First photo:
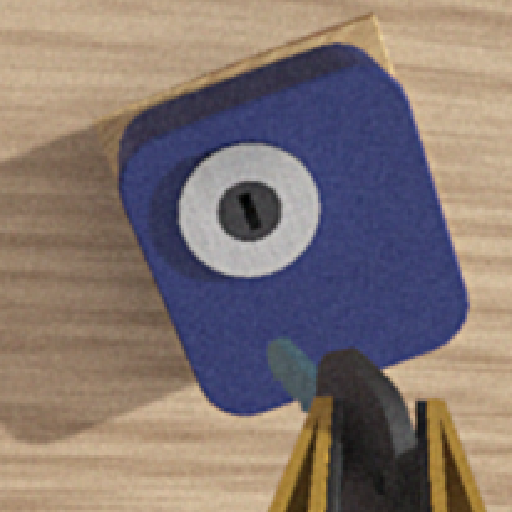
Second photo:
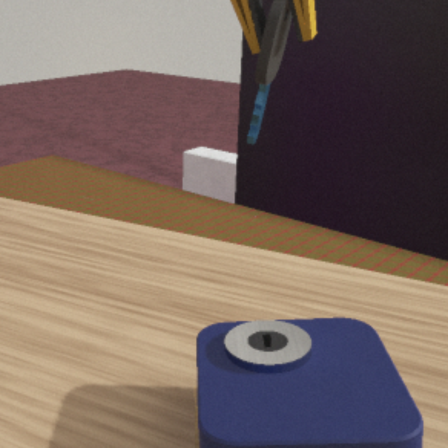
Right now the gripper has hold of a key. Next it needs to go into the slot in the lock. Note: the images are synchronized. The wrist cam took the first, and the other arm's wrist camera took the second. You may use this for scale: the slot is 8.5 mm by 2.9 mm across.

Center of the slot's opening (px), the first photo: x=249, y=211
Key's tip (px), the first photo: x=274, y=352
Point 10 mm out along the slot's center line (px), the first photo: x=254, y=226
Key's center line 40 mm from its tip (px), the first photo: x=388, y=476
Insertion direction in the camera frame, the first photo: [-0.16, -0.47, 0.87]
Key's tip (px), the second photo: x=251, y=142
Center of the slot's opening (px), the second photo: x=267, y=340
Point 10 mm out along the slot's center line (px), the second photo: x=266, y=314
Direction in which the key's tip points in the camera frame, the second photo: [-0.15, 0.90, 0.40]
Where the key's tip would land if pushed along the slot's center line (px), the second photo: x=257, y=341
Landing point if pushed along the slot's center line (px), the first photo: x=234, y=217
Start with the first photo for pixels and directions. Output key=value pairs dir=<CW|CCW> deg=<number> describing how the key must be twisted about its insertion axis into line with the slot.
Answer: dir=CCW deg=17
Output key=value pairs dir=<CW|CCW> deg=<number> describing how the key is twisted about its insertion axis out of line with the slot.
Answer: dir=CW deg=17
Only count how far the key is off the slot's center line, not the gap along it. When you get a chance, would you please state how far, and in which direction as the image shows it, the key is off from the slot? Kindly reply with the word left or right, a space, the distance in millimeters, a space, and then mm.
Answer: left 3 mm
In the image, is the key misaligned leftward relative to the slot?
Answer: Yes
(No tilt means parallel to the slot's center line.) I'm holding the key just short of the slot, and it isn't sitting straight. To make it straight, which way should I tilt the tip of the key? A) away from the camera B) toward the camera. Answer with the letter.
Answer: A
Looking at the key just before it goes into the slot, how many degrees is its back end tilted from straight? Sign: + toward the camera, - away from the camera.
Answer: -6°
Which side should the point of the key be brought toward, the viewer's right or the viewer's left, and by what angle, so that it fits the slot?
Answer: The viewer's right, 14°
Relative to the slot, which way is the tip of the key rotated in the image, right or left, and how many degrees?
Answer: Left, 14 degrees
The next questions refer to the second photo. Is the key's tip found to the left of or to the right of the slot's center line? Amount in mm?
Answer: Left, 3 mm
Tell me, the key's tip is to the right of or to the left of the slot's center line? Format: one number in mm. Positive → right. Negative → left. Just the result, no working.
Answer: -3
